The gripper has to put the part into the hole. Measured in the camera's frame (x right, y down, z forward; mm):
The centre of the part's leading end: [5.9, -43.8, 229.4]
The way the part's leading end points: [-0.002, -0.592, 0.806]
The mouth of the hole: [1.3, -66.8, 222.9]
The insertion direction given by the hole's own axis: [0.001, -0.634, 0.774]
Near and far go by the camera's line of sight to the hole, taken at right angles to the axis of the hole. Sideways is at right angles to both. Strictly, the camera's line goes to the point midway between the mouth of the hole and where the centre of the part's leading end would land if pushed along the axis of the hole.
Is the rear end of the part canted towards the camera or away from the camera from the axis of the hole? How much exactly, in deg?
Towards, 3°
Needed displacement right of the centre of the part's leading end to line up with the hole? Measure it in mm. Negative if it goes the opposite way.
-3.8
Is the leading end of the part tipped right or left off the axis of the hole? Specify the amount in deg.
0°
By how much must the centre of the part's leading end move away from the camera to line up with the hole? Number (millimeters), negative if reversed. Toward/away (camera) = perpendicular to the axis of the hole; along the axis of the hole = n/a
-22.0
